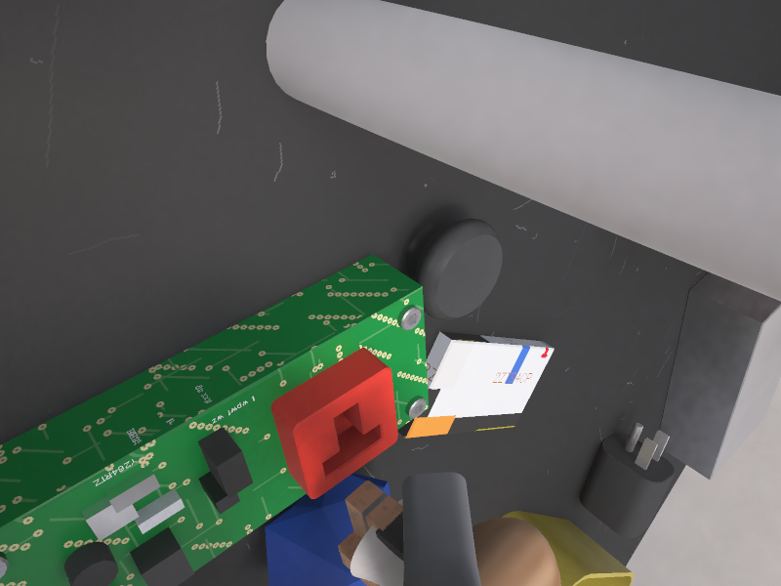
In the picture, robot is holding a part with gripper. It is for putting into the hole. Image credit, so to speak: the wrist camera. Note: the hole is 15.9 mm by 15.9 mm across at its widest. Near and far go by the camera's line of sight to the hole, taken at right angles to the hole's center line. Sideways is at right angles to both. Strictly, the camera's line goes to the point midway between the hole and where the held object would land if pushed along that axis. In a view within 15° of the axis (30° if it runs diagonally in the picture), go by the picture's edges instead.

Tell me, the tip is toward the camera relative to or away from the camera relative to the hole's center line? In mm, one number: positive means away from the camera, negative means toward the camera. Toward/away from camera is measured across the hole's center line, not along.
4
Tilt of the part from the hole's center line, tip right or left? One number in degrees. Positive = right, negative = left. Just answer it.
-7
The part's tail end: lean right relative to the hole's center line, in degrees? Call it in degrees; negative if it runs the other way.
7
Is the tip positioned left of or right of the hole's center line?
left
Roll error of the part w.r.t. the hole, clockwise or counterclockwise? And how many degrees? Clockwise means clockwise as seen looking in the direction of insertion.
0°
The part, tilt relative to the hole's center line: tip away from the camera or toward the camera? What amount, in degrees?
3° away
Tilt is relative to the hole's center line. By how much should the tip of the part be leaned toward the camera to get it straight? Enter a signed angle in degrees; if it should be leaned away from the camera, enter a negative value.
3°
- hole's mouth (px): (351, 435)
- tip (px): (361, 512)
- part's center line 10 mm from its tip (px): (395, 540)
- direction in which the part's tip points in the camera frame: [-0.70, -0.31, 0.64]
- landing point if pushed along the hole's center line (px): (326, 473)
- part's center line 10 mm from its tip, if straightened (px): (392, 546)
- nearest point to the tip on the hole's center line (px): (388, 472)
